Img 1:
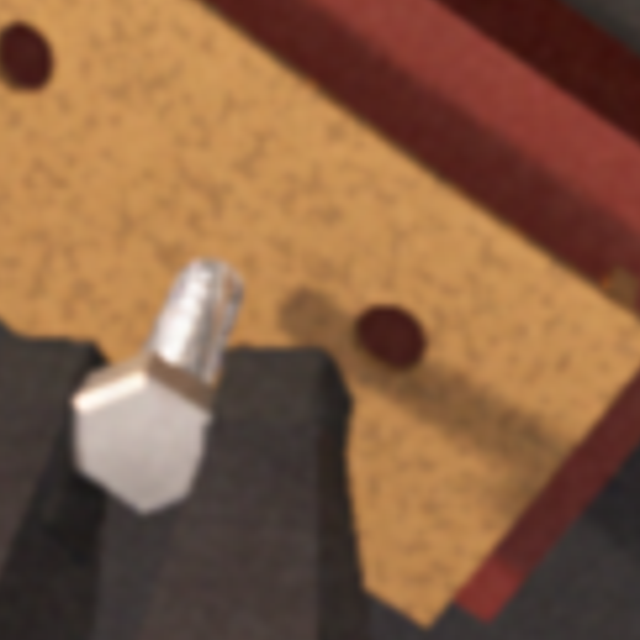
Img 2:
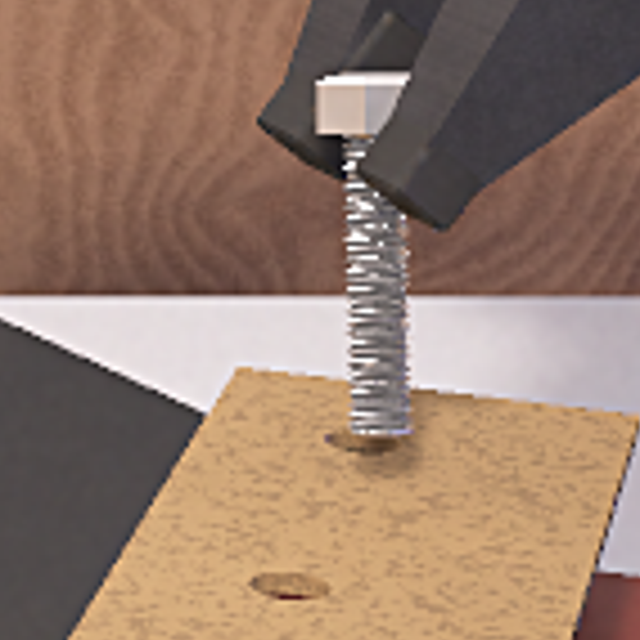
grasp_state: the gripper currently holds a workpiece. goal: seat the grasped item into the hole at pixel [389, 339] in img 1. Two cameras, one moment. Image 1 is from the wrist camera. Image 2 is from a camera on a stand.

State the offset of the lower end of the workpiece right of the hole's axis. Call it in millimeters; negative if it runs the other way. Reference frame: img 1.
-14.4
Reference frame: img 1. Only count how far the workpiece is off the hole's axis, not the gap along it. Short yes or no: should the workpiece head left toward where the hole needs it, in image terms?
No
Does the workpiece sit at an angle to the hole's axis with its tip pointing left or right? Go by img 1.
Left
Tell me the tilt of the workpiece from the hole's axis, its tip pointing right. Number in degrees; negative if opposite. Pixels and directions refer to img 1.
-12
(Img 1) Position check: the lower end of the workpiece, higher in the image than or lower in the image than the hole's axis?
Higher
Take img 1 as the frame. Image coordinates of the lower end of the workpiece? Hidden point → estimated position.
[211, 288]
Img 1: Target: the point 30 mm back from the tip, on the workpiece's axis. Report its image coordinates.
[149, 428]
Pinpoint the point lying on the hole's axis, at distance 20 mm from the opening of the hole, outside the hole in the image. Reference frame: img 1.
[328, 428]
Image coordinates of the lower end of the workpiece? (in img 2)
[380, 432]
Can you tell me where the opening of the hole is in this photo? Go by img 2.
[362, 441]
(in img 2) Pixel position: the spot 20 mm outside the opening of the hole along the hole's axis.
[378, 243]
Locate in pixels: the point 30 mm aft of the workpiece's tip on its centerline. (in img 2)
[374, 110]
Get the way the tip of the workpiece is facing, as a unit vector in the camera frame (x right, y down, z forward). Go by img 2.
[0.03, 1.00, 0.07]
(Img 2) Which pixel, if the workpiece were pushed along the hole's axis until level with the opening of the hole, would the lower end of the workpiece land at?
[375, 495]
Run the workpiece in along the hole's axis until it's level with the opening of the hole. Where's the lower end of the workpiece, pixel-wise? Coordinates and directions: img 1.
[234, 267]
